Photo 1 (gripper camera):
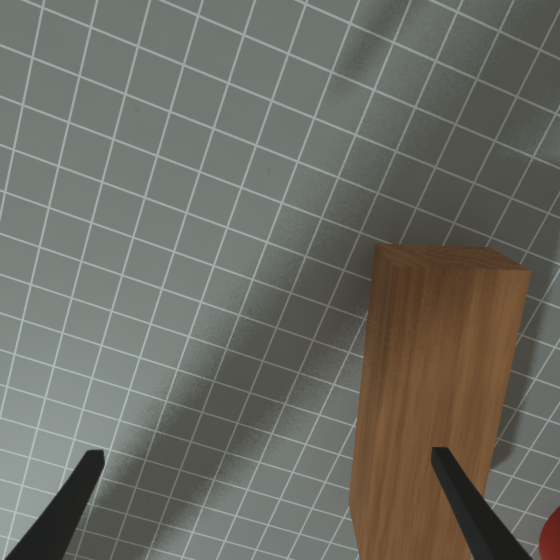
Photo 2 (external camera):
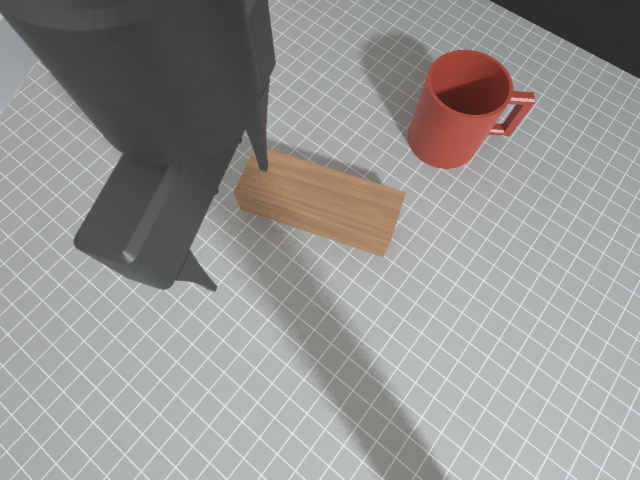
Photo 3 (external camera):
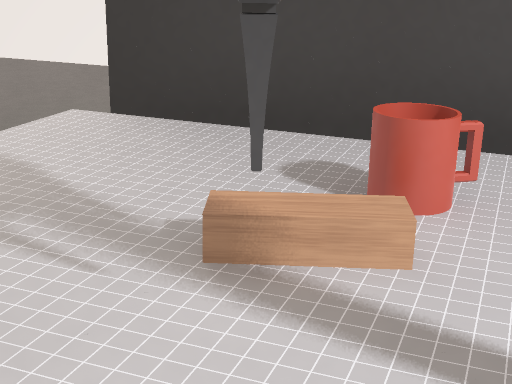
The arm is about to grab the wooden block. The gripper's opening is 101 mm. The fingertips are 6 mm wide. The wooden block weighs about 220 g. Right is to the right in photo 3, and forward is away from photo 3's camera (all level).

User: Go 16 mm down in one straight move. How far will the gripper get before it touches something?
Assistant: All the way
